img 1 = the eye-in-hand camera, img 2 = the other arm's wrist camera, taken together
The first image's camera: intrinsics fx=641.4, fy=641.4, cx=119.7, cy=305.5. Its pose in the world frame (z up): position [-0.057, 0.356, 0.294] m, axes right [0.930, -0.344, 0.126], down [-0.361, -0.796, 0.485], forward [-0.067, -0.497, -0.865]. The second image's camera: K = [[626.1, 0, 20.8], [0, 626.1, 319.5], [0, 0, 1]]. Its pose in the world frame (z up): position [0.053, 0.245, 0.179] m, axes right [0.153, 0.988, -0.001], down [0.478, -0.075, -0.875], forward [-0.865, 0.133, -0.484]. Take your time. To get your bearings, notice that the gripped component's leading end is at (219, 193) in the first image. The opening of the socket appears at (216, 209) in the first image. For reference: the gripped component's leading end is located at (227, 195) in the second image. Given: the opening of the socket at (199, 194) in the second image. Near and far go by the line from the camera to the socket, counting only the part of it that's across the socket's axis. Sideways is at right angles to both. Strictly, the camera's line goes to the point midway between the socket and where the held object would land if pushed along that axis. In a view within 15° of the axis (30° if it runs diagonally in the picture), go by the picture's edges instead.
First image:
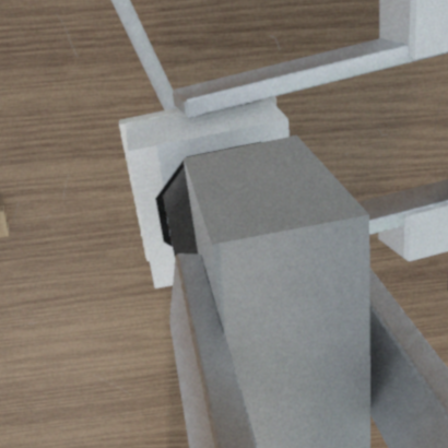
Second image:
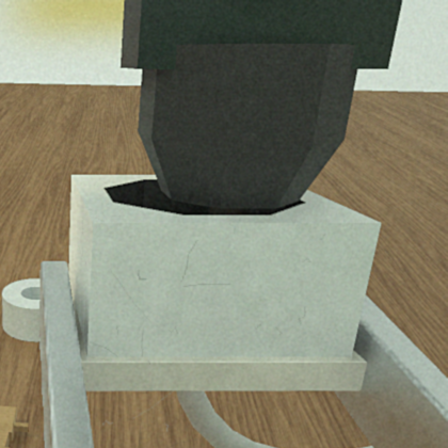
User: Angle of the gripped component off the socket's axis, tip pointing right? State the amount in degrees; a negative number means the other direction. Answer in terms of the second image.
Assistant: 0
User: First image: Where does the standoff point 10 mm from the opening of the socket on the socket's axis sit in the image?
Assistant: (223, 225)
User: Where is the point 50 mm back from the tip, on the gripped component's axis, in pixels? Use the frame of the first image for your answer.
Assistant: (262, 294)
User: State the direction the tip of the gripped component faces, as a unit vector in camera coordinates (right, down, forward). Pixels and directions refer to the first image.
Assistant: [-0.02, -0.51, 0.86]
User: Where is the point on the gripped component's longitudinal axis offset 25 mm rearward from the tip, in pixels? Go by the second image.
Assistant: (250, 16)
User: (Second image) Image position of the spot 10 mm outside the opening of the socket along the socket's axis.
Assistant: (206, 128)
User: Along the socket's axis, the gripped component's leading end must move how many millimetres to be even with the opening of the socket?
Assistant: 0.2 mm
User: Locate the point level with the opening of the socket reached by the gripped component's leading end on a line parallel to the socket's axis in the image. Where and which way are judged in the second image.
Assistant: (227, 196)
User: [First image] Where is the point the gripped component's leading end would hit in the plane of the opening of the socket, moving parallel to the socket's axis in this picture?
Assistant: (219, 193)
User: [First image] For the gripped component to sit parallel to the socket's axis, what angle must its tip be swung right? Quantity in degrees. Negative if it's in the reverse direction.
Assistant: 0
